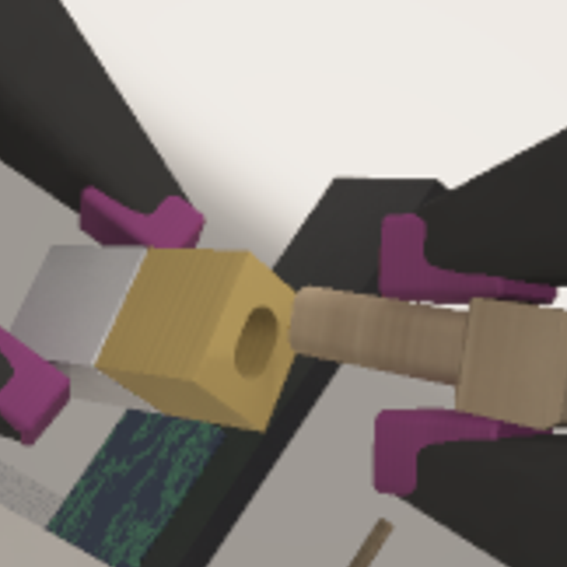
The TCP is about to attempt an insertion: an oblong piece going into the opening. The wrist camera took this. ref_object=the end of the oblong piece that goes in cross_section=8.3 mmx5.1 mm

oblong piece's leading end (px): (302, 319)
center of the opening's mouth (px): (256, 342)
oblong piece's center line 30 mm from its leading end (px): (523, 360)
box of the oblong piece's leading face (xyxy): [288, 289, 315, 349]
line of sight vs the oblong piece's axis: 50.7°
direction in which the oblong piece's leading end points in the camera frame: [-0.76, -0.16, 0.63]
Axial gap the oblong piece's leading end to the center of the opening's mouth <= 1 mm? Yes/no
no
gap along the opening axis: 4.7 mm
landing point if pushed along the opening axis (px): (273, 317)
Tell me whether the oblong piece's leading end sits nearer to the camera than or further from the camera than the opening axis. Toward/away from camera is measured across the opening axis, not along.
further
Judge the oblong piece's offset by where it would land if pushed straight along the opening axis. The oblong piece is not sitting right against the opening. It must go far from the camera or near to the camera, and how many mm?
Near to the camera, by 2.6 mm.
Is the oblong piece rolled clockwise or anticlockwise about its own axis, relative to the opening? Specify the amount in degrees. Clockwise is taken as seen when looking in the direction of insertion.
anticlockwise, 26.3°
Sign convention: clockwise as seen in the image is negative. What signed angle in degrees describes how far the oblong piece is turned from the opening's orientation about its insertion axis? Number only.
26.3
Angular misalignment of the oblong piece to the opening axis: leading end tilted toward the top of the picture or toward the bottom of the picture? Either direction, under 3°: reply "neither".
up
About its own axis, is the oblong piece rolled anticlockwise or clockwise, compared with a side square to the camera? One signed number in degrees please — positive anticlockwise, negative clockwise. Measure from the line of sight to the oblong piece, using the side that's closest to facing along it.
4.1
